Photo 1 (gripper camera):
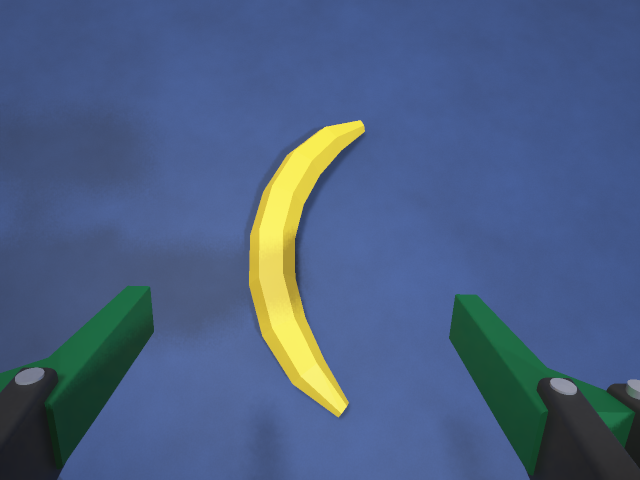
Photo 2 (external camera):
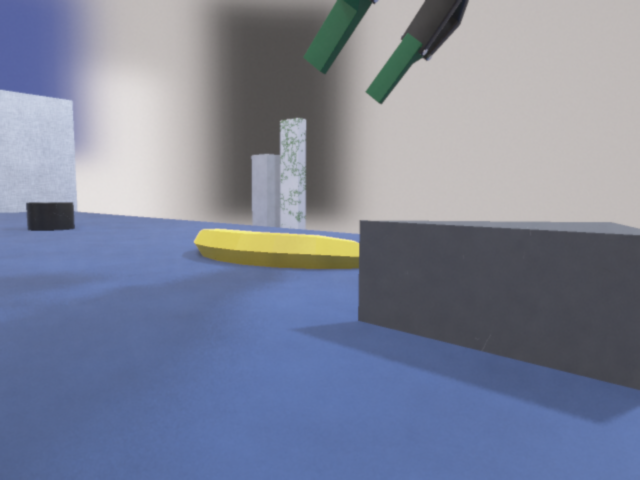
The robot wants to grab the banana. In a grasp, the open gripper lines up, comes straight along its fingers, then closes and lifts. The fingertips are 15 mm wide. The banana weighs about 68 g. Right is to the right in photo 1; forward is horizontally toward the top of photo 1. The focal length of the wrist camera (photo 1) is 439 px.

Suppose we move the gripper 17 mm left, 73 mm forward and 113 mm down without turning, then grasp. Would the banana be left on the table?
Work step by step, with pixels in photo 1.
Open fingertips: [200, 231] and [349, 235]
Their height above the table: 12 mm
Way in: clear.
The fingers overlap it by 21 mm from their tips.
Width at the pads: 26 mm
Once gripped, the pads press on it head-on.
Weight: about 68 g
Center of mass: [292, 240]
The pads can hold that.
Answer: No.

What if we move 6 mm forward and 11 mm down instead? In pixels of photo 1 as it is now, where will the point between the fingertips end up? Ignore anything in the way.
[303, 301]

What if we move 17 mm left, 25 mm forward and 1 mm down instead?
[249, 235]
